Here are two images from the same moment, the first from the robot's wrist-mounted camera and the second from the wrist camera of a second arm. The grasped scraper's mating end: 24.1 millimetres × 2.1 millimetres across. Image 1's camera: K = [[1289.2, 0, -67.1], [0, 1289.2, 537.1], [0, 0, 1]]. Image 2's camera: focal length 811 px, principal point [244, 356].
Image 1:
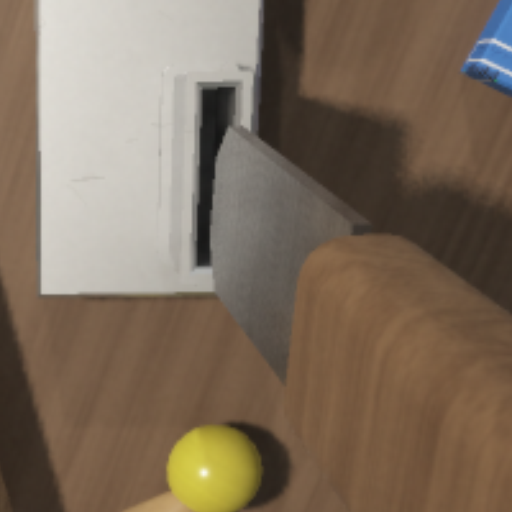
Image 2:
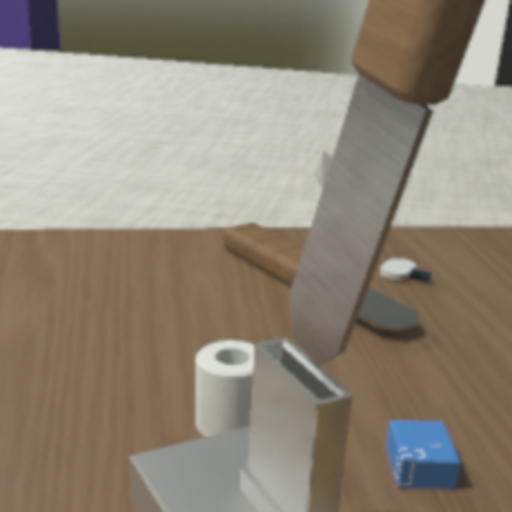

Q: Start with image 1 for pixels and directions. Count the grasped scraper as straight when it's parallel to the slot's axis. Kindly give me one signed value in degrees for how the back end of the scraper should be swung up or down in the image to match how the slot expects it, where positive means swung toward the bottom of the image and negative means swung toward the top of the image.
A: -9°
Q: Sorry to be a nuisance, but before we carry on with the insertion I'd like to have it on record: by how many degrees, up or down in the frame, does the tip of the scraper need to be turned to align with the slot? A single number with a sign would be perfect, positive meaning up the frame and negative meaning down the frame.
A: -9°
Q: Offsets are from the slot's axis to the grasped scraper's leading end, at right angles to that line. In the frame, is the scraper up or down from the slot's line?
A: It's down from the line in the frame.
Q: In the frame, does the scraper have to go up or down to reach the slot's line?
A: It has to go up in the frame.
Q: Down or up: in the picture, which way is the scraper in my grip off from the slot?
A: down
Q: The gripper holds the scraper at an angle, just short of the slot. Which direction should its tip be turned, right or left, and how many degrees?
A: Right, 9 degrees
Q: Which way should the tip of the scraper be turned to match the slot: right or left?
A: Right
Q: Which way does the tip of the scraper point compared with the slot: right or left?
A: Left
